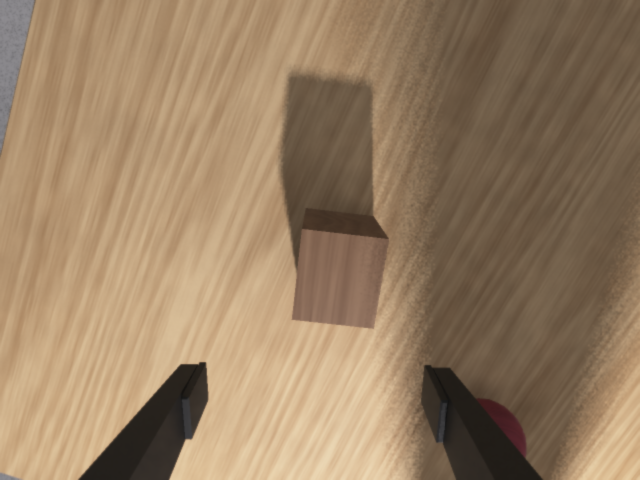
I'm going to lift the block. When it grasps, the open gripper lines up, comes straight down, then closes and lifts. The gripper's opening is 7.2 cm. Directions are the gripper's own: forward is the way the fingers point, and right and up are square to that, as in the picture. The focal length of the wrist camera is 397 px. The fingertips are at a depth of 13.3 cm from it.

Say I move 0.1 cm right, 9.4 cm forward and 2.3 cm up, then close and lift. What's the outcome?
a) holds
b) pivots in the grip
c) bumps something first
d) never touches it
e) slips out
a
